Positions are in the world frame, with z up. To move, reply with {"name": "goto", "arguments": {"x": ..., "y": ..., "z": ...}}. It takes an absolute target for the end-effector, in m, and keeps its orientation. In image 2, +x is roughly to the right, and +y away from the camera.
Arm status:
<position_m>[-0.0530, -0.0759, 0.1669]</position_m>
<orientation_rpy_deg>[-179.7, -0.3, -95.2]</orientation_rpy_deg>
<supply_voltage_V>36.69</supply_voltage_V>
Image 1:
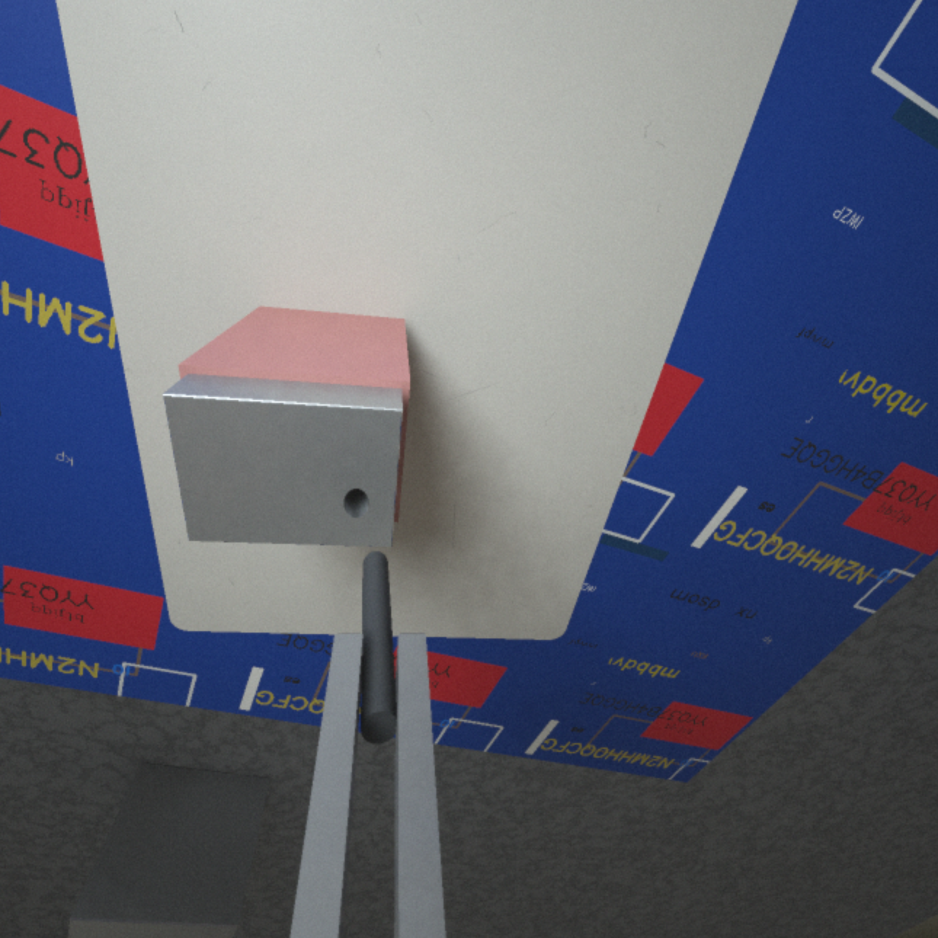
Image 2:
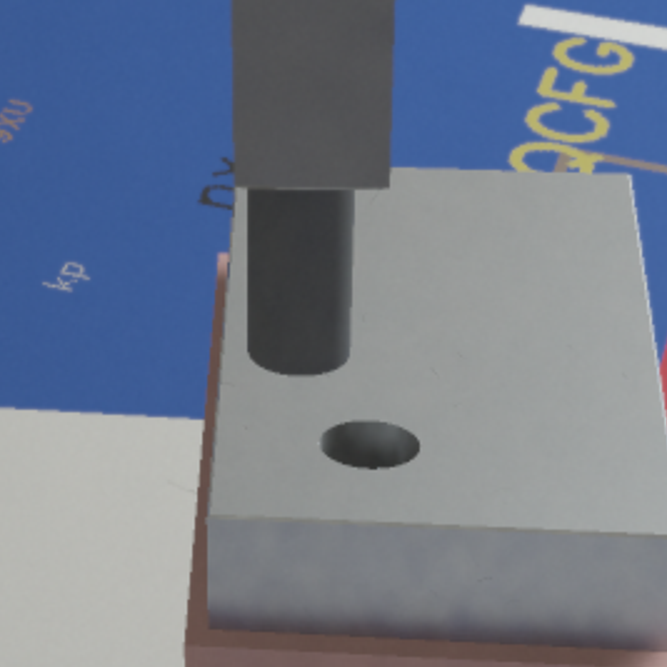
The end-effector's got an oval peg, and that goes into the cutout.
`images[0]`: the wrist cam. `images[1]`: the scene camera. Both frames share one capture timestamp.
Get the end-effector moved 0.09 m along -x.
{"name": "goto", "arguments": {"x": -0.1430, "y": -0.0759, "z": 0.1669}}
